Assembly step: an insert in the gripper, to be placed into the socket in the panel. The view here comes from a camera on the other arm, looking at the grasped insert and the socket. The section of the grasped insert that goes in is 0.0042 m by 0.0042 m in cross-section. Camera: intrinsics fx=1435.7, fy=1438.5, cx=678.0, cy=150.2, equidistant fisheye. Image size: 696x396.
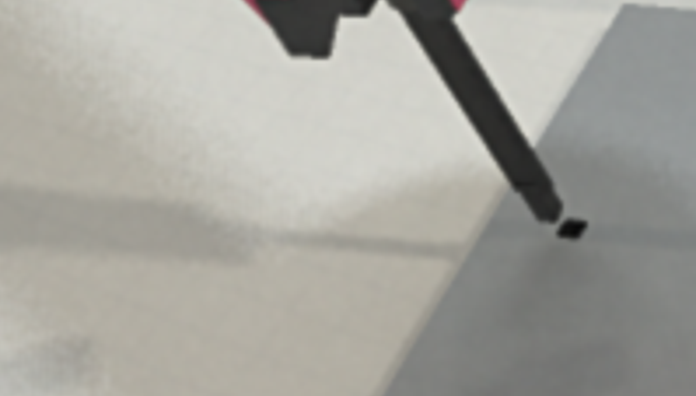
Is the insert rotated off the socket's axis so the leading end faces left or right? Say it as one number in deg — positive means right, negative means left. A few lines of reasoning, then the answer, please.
Leading end at (552,215)
30 mm back along its center line: (476,96)
If it were straight, that would be at (510,75)
The difference has a component of 38.3 px left
At about 6.55 px/mm, that's 38.3 / 6.55 = 5.8 mm
Its back end leans asin(5.8 / 30) = 11° that way, so its leading end points right
So: 11
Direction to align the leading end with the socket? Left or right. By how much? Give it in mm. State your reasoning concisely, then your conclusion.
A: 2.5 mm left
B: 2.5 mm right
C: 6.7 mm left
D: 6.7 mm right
Leading end at (552,215), socket at (572,228)
Gap along the axis ≈ 3.7 mm
Pushed straight in, it lands at (557,231)
Its miss has a component of 15.0 px left
Scale that way ≈ 5.95 px/mm
Offset = 15.0 / 5.95 = 2.5 mm
So: B
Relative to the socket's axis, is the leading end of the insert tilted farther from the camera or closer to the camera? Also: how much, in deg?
4° farther
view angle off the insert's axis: 46°
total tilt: 12°
